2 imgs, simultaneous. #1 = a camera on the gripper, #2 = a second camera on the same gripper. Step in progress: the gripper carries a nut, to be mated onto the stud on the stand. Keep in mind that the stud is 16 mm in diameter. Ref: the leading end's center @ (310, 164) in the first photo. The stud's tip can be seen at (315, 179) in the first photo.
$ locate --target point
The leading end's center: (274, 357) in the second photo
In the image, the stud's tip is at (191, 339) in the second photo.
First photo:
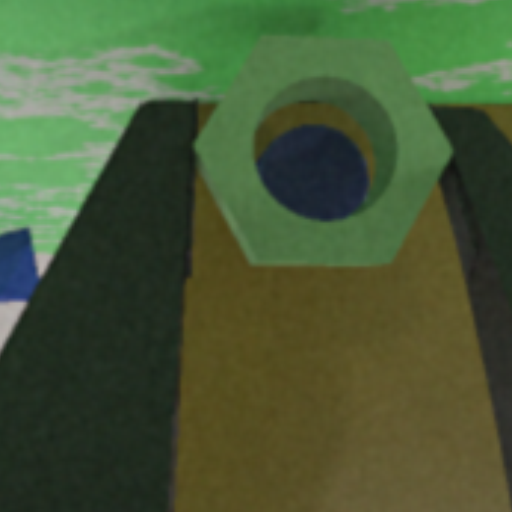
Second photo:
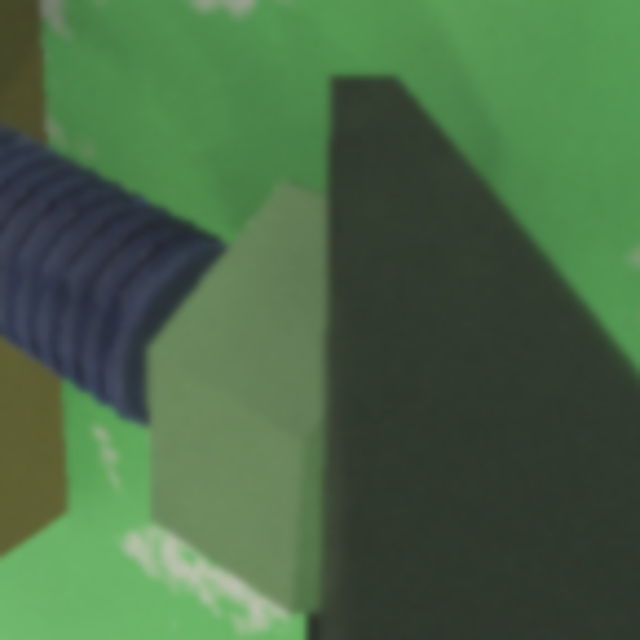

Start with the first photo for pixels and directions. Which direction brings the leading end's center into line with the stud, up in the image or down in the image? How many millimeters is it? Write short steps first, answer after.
Leading end at (310, 164), stud at (315, 179)
Gap along the axis ≈ 7.3 mm
Pushed straight on, it lands at (301, 172)
Its miss has a component of 7.0 px up in the image
Scale that way ≈ 7.33 px/mm
Offset = 7.0 / 7.33 = 1.0 mm
Answer: down, 1.0 mm
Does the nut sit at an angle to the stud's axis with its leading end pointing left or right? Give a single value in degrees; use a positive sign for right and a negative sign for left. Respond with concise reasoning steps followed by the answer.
Leading end at (310, 164)
10 mm back along its center line: (321, 152)
If it were straight, that would be at (325, 151)
The difference has a component of 3.4 px left
At about 8.46 px/mm, that's 3.4 / 8.46 = 0.4 mm
Its tail end leans asin(0.4 / 10) = 2° that way, so its leading end points right
Answer: 2
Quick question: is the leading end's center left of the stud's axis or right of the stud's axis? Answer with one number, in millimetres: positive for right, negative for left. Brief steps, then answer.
Leading end at (310, 164), stud at (315, 179)
Gap along the axis ≈ 7.3 mm
Pushed straight on, it lands at (301, 172)
Its miss has a component of 13.3 px left
Scale that way ≈ 7.28 px/mm
Offset = 13.3 / 7.28 = 1.8 mm
Answer: -1.8
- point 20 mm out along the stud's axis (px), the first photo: (345, 155)
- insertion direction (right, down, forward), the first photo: [-0.03, 0.19, 0.98]
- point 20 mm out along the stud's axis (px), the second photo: (402, 466)
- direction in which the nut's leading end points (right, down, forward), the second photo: [-0.69, -0.42, 0.59]
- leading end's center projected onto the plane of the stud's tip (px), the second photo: (200, 315)
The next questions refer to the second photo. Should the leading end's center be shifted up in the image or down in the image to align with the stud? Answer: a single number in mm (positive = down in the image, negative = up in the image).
1.9
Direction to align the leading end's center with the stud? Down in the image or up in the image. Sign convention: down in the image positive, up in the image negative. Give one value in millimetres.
1.9
